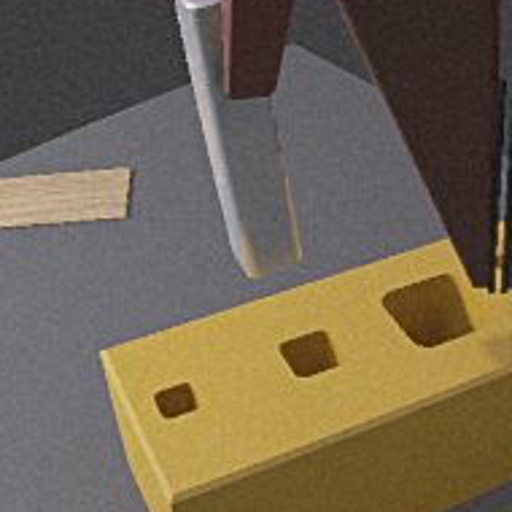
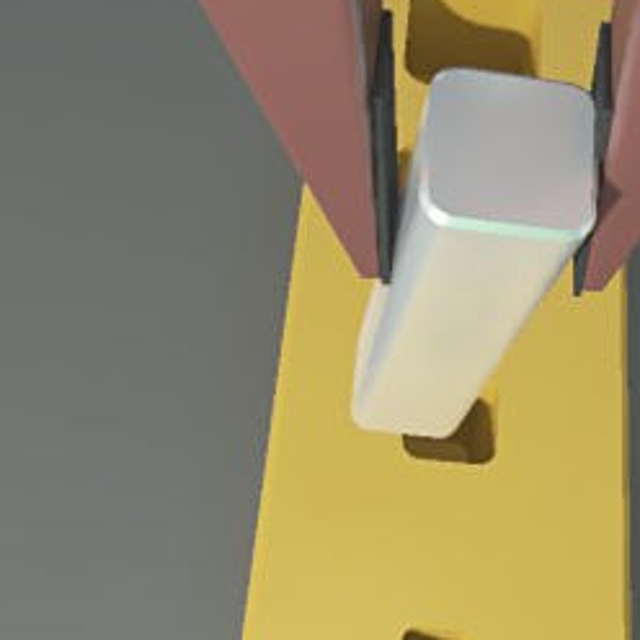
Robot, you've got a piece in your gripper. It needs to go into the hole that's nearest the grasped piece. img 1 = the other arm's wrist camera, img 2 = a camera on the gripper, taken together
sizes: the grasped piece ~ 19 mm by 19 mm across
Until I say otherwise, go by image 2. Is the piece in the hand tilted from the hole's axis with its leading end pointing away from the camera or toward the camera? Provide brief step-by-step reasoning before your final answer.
If it were straight, the piece would be seen about 23° from end-on
It's seen about 16° from end-on
Its upper end leans 23 - 16 = 7° toward the camera, so its leading end points away from the camera
Answer: Away
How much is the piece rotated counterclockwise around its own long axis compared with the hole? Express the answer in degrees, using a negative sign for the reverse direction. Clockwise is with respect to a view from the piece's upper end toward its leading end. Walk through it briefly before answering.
Across its leading end, its midline runs from [358, 376] to [457, 387]
Matched to the hole, that would run from [358, 376] to [457, 386]
So it's rolled about 0°
Answer: 0
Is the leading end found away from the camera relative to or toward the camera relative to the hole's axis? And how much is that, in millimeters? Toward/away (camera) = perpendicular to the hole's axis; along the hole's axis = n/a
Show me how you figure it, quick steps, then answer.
Image 2: leading end at [408, 381], hole at [451, 416]
Image 1: leading end at [267, 255], hole at [312, 353]
Let g be the gap along the axis, d the offset away from image 2's camera, and s the offset to the right in image 2
s ≈ -9.8 mm
In image 2 it looks 2.8 mm out along the axis: 0.38 g + 0.93 d + 0.05 s = 2.8
In image 1 it looks 32.1 mm out along the axis: 0.73 g + 0.1 d - 0.68 s = 32.1
Solving: g = 36.4 mm, d = -11.3 mm
Answer: Toward, 11.3 mm
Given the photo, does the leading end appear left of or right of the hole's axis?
Left
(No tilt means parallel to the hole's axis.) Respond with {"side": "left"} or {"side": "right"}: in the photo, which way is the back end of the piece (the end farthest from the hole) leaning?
{"side": "right"}
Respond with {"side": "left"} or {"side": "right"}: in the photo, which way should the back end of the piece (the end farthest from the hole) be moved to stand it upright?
{"side": "left"}
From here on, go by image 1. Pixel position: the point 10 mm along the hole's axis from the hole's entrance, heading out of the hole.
[311, 331]
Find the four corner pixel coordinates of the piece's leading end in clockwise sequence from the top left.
[233, 250], [281, 230], [303, 260], [253, 281]
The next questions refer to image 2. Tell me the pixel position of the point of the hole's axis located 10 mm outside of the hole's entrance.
[458, 398]
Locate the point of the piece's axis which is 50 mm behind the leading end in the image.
[449, 289]
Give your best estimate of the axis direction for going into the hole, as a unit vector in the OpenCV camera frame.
[-0.16, 0.49, 0.86]
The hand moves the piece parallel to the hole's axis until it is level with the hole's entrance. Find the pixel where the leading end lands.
[387, 450]
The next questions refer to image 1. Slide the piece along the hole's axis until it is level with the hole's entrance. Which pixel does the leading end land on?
[274, 339]
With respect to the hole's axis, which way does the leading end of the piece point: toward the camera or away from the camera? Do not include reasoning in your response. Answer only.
Away
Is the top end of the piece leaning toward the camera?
Yes
